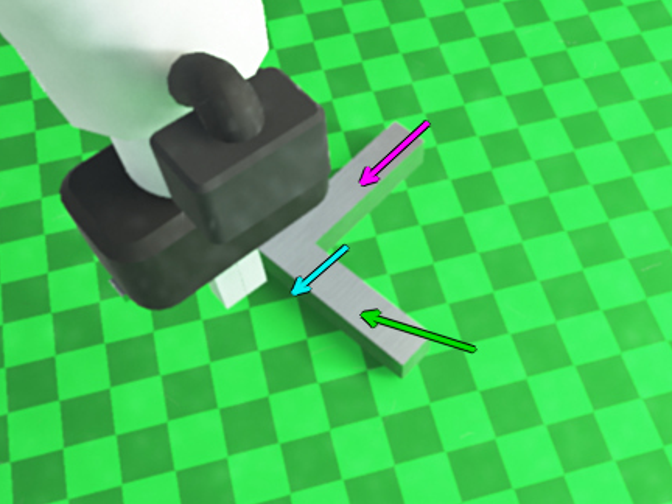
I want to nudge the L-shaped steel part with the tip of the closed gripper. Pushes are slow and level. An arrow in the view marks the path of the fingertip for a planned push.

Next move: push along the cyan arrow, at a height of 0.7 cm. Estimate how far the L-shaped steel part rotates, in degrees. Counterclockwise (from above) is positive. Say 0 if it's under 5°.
0
